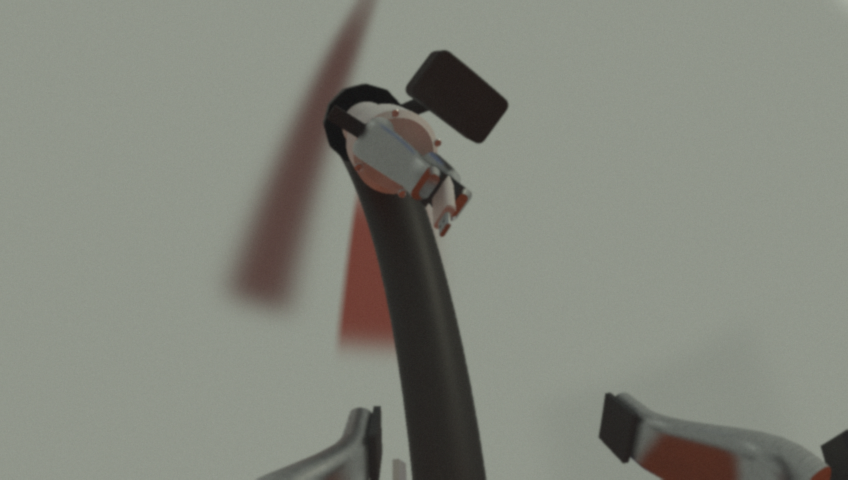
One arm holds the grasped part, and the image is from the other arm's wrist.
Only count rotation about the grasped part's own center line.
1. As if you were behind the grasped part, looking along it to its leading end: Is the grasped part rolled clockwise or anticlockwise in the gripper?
Clockwise
